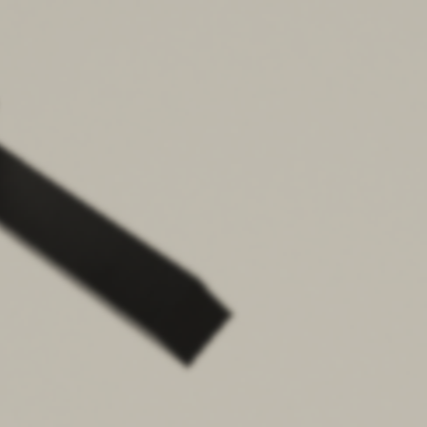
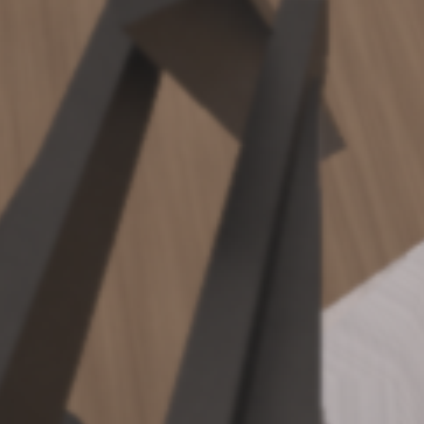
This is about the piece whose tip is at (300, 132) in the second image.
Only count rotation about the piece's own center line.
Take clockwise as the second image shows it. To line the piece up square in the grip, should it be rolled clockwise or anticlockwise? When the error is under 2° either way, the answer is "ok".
Clockwise

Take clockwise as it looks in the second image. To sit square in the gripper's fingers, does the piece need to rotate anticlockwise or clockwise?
Clockwise

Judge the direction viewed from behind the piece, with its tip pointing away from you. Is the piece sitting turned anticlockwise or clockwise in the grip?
Anticlockwise
